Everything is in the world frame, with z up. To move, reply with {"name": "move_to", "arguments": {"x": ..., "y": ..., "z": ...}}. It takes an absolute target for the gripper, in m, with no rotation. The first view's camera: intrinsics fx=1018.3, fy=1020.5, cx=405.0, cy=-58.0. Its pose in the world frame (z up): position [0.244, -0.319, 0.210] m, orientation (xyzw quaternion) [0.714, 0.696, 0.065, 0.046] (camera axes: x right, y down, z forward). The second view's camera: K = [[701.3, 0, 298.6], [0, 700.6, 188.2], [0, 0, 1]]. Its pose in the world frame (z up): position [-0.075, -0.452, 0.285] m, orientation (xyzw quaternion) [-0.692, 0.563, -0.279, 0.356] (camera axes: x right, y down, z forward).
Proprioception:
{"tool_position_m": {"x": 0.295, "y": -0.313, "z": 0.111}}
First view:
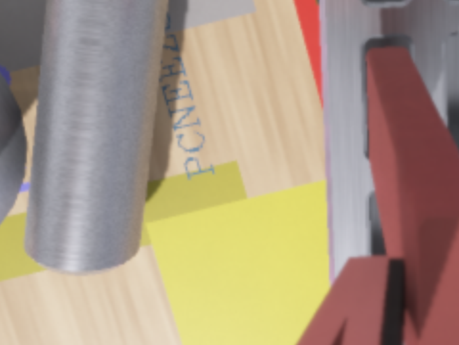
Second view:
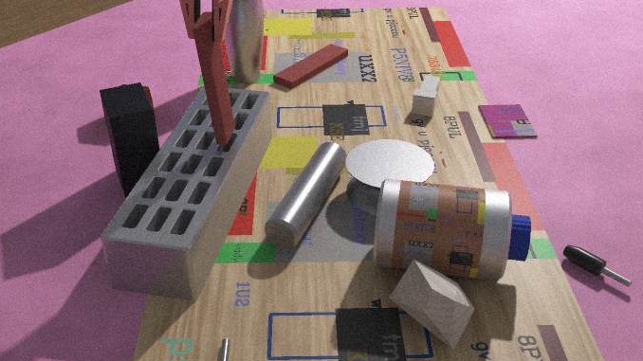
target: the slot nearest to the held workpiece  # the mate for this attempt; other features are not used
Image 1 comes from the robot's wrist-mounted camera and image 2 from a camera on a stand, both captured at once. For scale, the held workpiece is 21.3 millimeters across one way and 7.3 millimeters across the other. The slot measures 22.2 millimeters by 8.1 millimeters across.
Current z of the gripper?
0.111 m
